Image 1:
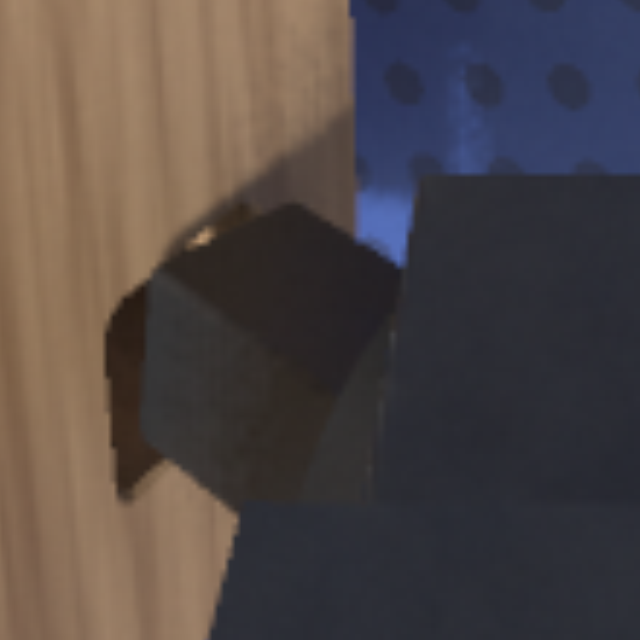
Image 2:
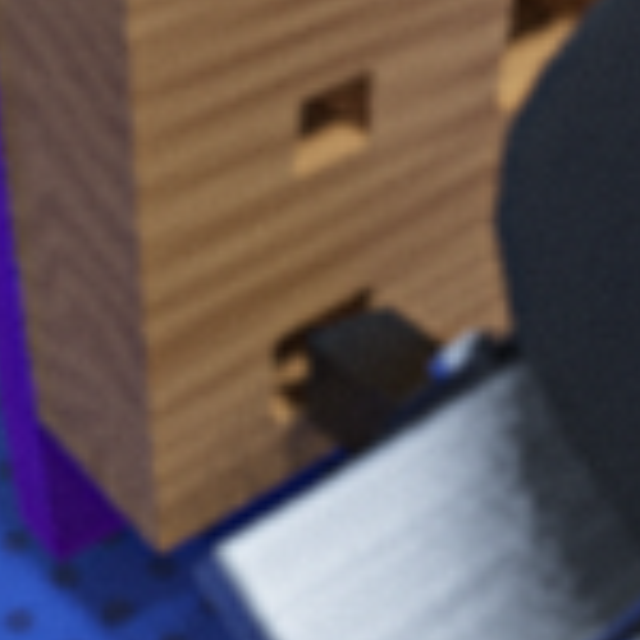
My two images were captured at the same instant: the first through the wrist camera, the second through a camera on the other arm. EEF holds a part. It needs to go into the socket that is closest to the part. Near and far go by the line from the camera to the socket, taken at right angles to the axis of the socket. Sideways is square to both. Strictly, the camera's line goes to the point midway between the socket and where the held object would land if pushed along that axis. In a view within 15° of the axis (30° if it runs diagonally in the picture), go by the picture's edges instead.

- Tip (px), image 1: (218, 313)
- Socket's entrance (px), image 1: (191, 345)
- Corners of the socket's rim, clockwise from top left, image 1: (107, 318), (255, 196), (264, 369), (122, 507)
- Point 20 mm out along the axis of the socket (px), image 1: (436, 452)
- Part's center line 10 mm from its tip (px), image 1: (317, 383)
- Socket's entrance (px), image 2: (322, 356)
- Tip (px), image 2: (345, 361)
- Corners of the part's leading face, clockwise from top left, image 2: (305, 335), (387, 303), (382, 386), (304, 419)
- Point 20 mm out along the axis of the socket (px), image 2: (434, 458)
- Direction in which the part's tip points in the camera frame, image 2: [-0.60, -0.44, 0.67]
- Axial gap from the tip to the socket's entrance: 1.5 mm
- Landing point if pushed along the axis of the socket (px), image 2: (337, 354)
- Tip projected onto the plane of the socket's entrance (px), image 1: (201, 305)
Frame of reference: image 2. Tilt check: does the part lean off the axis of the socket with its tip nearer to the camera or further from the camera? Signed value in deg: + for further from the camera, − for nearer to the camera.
10
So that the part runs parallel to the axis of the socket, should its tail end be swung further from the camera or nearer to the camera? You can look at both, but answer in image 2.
Further
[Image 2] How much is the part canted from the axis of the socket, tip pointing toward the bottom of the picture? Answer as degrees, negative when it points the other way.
4
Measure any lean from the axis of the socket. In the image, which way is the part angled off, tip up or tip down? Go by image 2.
Tip down
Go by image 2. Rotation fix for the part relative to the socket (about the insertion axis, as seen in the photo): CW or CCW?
CCW
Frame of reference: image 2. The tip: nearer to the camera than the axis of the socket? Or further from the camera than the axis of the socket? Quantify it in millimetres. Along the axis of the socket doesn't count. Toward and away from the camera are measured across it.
Further, 2.2 mm
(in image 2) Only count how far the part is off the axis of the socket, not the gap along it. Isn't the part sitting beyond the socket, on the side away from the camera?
Yes
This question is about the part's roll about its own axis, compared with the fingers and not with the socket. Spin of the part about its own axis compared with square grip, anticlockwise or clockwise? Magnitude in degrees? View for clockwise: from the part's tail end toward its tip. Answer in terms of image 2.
Clockwise, 7°
